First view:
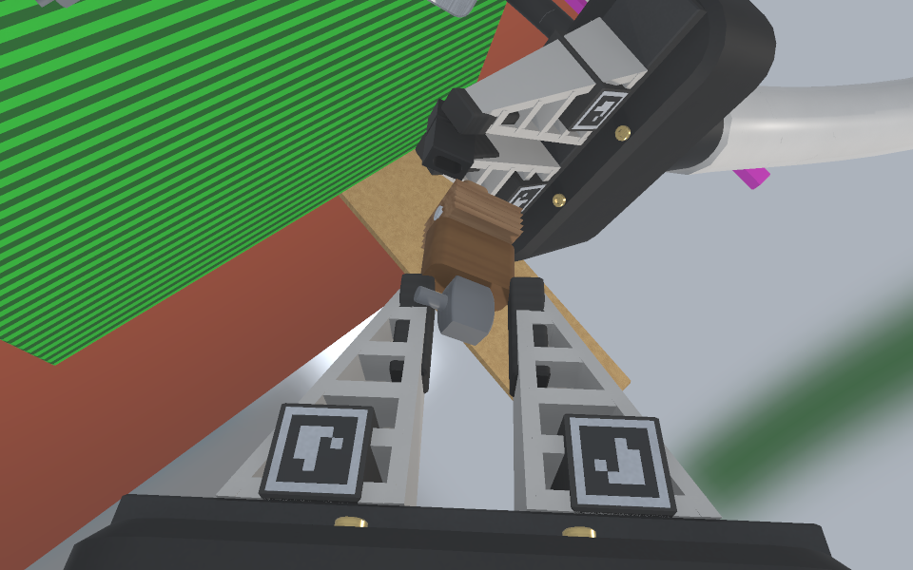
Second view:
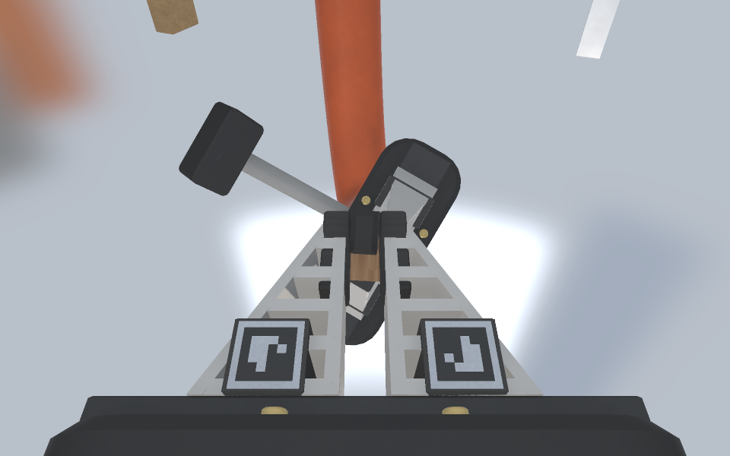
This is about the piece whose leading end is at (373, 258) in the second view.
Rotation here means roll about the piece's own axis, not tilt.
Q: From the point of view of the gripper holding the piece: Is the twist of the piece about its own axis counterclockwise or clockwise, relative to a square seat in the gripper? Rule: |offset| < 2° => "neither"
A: Clockwise
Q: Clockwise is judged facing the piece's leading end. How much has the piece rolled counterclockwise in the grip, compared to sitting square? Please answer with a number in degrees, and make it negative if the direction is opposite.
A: +28
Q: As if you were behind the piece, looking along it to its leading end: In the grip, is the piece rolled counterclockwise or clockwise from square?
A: Clockwise
